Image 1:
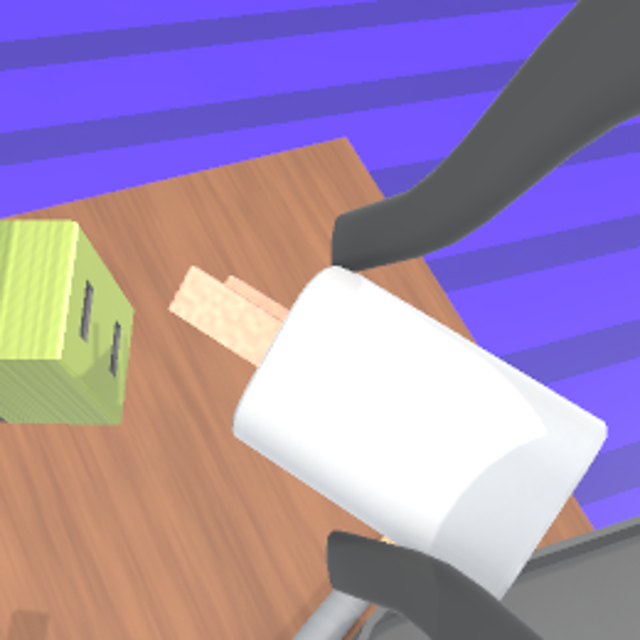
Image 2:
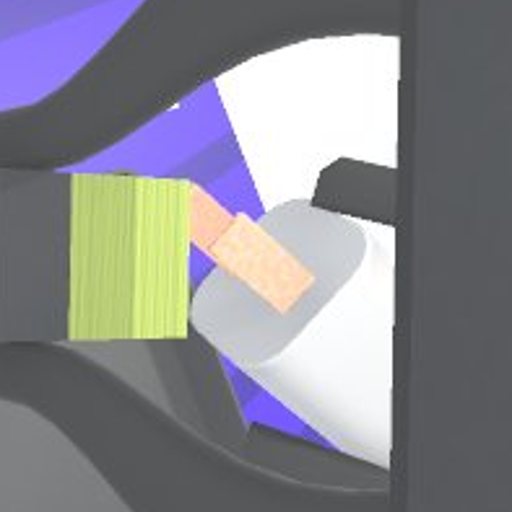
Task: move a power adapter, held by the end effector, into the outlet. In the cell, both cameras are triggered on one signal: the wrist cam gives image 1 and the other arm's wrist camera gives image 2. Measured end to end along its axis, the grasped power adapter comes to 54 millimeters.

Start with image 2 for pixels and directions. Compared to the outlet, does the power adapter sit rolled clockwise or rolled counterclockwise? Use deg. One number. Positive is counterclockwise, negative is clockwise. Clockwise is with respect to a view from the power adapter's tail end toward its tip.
24

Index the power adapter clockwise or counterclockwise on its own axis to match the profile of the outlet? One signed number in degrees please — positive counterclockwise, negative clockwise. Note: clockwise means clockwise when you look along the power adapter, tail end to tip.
-24

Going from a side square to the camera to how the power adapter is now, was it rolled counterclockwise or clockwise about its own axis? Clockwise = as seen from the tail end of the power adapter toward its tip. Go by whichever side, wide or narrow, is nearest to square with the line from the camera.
Clockwise

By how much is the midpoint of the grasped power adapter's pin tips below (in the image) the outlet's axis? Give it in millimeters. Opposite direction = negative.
-6

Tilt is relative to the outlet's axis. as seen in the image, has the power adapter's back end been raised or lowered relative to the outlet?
it's been lowered.

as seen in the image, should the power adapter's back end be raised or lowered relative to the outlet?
it should be raised.

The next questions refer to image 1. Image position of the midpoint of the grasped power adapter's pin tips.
(201, 290)

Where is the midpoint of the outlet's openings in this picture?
(101, 330)

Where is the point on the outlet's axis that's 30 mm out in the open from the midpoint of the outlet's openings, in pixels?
(327, 333)

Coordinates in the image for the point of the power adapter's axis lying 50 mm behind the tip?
(526, 496)

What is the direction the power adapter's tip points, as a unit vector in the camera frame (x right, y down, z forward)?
[-0.82, -0.53, 0.21]

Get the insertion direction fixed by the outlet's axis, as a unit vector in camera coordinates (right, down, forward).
[-1.00, -0.02, 0.08]

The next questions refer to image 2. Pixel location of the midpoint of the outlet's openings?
(121, 257)

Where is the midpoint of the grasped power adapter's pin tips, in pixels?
(200, 214)

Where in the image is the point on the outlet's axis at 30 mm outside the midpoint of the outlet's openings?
(294, 260)

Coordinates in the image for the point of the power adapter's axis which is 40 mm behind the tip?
(371, 366)

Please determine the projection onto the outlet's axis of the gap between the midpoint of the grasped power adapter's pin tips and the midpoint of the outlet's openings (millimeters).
13 mm

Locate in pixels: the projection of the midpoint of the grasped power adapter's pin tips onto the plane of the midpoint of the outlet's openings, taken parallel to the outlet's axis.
(122, 210)

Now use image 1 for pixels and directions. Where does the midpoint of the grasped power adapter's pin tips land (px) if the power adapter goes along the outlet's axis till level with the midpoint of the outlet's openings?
(106, 289)
